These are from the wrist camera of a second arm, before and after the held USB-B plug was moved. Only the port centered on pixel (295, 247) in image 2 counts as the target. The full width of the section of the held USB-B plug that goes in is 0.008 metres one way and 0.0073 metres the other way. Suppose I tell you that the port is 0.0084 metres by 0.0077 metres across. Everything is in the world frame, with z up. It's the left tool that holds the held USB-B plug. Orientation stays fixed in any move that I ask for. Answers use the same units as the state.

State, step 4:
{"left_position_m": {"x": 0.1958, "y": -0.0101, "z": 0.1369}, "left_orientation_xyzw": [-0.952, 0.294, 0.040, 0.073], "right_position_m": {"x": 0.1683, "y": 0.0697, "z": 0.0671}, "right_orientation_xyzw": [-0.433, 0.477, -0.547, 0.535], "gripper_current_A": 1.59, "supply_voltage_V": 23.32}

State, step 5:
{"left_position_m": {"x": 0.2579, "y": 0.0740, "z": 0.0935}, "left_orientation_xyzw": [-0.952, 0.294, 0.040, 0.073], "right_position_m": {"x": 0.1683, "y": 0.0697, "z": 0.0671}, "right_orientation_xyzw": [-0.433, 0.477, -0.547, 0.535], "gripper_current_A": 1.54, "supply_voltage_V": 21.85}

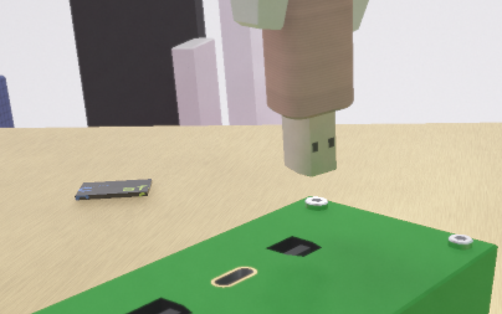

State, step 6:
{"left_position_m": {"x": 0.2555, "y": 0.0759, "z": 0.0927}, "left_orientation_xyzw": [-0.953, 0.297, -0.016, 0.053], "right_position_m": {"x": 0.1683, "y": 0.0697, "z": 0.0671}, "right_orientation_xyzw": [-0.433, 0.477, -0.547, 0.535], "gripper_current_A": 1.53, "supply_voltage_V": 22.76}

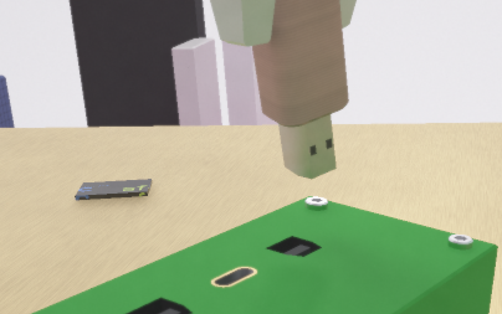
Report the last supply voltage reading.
22.76 V
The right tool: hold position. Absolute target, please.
{"x": 0.1683, "y": 0.0697, "z": 0.0671}
